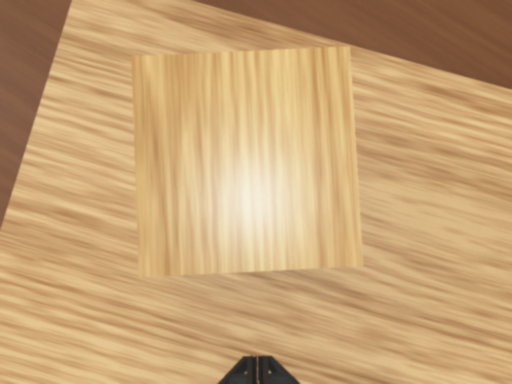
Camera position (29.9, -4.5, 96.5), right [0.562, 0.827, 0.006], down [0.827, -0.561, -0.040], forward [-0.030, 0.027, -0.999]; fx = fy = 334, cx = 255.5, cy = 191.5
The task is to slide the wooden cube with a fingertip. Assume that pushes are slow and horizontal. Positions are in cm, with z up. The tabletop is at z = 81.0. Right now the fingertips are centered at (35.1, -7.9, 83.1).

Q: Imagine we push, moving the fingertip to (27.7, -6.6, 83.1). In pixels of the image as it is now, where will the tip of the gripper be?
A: (180, 188)

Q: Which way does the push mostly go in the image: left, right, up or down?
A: up

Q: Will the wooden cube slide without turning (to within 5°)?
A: No

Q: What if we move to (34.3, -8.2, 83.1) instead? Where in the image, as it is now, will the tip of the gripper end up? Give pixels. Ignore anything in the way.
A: (240, 349)
